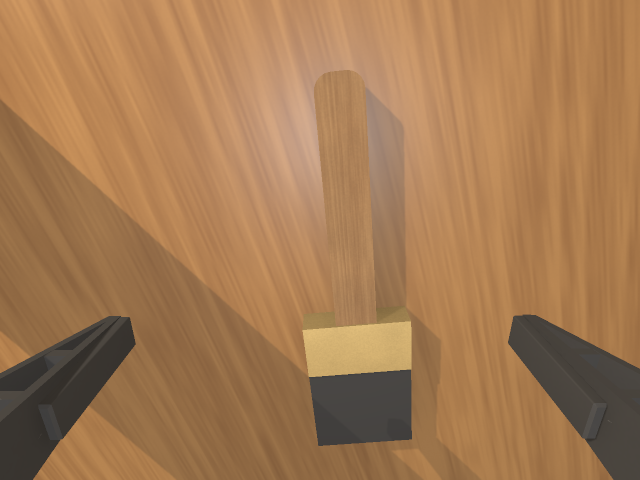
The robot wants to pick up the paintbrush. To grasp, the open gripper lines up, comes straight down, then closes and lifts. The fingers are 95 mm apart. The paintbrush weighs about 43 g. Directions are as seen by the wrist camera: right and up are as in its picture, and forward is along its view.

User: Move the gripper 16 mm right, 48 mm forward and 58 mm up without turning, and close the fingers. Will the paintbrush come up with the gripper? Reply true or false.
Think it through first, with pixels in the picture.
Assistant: Open fingertips: (239, 148) and (485, 147)
Their height above the table: 5 mm
Way in: clear.
The fingers overlap it by 7 mm from their tips.
Width at the pads: 17 mm
Once gripped, the pads press on it head-on.
Weight: about 43 g
Center of mass: (355, 321), 78 mm horizontally from the middle of where it's gripped
The pads can hold that.
Answer: true

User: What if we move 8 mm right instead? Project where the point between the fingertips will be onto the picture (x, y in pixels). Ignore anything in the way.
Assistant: (351, 329)

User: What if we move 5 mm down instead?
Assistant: (321, 349)

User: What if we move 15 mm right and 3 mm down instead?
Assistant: (380, 341)

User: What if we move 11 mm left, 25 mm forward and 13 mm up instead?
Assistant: (287, 270)

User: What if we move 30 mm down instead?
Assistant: (321, 447)

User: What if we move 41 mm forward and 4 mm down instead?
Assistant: (321, 311)

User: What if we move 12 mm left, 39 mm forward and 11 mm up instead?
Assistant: (287, 272)
